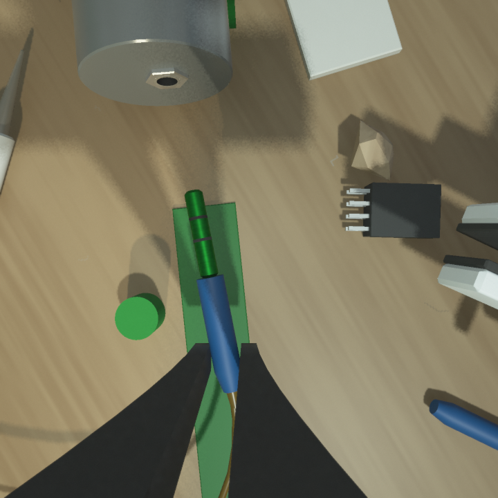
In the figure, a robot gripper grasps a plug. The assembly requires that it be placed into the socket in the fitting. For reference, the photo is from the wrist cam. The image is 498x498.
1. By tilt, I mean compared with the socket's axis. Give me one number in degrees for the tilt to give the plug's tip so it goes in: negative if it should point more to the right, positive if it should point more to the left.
-6°
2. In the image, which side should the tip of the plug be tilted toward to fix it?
Right
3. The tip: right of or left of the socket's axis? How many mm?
right, 5.5 mm
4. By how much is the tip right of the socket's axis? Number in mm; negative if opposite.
+5.5
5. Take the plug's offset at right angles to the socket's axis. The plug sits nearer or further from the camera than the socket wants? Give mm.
Further, 1.3 mm.
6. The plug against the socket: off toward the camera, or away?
away
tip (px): (192, 190)
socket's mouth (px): (167, 81)
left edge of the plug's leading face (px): (186, 192)
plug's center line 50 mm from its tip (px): (221, 334)
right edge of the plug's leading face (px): (199, 189)
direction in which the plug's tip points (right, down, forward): [-0.19, -0.98, -0.01]
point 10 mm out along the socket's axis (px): (169, 111)
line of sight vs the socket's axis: 67°
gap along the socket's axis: 37.0 mm
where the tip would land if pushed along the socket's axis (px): (183, 82)
